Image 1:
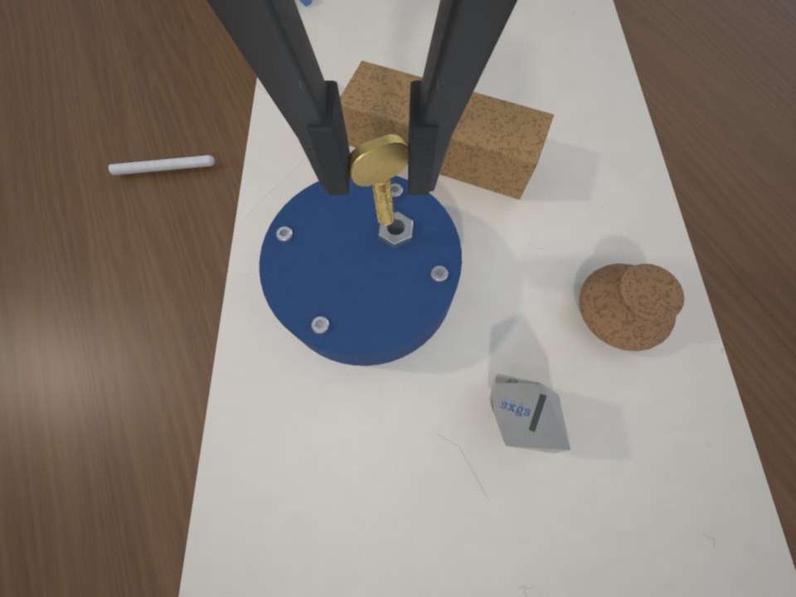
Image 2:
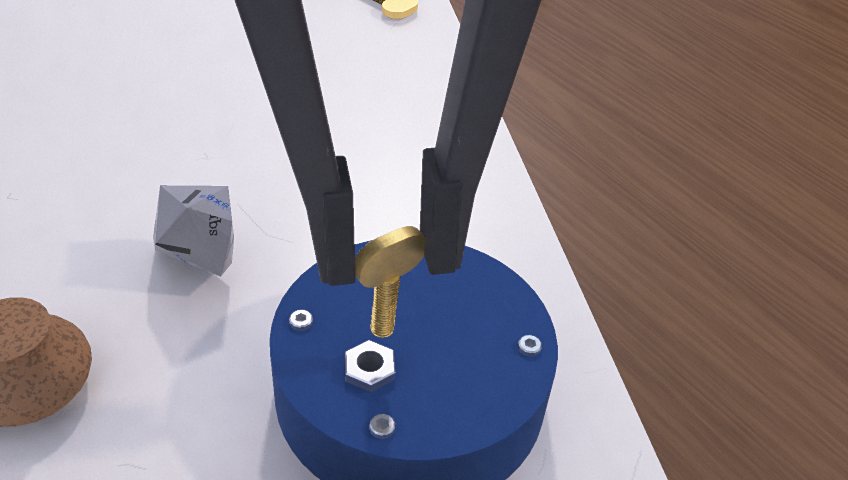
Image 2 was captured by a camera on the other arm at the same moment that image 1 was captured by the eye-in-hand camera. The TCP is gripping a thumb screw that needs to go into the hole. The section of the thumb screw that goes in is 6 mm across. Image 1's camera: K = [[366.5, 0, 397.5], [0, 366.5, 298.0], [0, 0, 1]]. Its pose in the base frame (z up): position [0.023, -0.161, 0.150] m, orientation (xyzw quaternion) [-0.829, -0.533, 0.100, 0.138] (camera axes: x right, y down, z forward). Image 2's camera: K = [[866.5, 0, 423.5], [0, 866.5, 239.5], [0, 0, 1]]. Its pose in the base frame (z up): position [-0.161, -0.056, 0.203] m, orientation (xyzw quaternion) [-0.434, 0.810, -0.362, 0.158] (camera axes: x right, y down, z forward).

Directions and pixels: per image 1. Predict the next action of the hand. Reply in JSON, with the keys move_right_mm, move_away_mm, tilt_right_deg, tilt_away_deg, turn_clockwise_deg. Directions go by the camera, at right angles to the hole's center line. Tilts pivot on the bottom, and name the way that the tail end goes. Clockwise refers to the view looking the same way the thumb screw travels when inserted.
{"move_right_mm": 3.4, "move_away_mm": 2.1, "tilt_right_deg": 2, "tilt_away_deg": -4, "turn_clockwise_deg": 0}

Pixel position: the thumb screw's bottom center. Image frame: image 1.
[386, 219]

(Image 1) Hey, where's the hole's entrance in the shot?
[395, 227]

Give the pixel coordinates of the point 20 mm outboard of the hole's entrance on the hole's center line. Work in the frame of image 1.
[394, 195]

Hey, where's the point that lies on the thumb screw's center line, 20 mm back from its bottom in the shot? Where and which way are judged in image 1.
[380, 180]

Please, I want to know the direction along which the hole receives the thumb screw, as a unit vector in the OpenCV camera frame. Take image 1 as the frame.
[0.02, 0.34, 0.94]

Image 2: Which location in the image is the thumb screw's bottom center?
[382, 328]

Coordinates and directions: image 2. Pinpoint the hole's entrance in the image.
[370, 361]

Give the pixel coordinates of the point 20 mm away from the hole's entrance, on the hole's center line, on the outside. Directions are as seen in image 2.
[371, 309]

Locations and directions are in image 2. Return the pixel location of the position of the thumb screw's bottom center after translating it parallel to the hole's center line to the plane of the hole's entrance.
[381, 352]

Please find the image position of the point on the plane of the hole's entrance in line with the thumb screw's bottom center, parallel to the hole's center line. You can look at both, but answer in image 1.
[387, 232]
